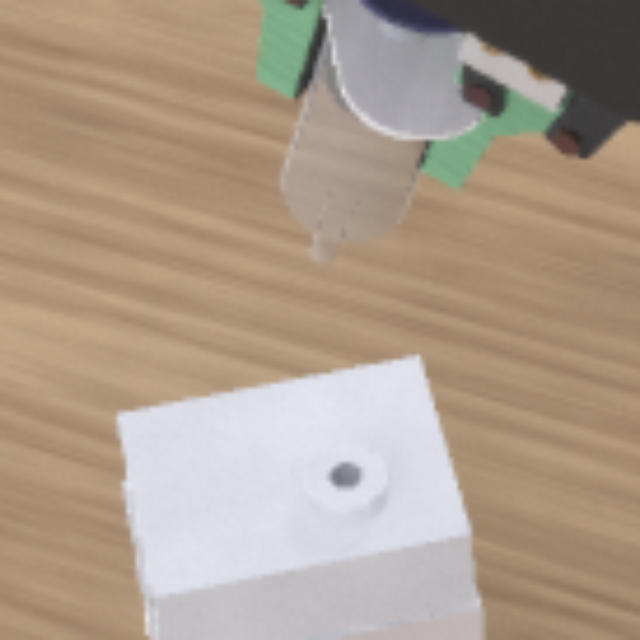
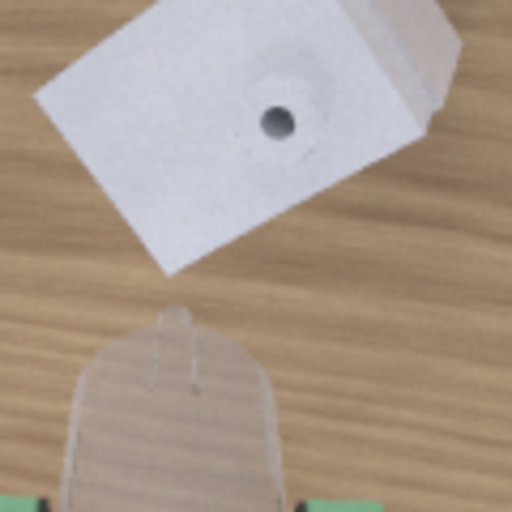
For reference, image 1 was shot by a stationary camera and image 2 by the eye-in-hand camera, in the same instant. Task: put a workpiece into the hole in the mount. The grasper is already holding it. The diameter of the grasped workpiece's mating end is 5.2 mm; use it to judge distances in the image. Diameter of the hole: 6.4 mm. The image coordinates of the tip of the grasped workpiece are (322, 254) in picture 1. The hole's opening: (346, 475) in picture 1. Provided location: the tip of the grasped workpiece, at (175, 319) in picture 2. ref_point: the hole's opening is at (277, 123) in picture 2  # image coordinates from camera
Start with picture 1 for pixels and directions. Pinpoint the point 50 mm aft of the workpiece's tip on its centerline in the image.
(383, 80)

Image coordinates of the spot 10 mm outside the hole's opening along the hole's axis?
(343, 441)

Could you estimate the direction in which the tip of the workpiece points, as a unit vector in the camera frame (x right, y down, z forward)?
[-0.23, 0.56, 0.79]

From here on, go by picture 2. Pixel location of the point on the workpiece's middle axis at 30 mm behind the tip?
(173, 469)

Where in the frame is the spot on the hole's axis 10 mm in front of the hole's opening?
(264, 139)

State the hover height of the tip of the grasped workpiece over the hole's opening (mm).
67 mm

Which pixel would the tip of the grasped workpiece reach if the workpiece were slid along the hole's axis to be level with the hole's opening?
(290, 154)

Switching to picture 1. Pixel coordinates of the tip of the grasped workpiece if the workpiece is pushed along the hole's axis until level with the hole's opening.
(345, 501)

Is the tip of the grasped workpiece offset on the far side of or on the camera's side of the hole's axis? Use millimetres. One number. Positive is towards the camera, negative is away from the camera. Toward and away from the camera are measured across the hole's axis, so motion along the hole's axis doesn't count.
6

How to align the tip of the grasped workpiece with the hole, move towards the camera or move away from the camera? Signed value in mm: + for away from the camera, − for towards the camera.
6

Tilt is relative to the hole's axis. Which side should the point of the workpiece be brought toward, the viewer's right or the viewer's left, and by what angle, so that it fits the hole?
The viewer's right, 14°

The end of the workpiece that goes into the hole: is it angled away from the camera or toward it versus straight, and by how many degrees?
Away from the camera, 11°

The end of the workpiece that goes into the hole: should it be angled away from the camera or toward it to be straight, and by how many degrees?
Toward the camera, 11°

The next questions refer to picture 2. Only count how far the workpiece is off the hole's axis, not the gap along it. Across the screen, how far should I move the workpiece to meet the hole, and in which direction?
3 mm to the left
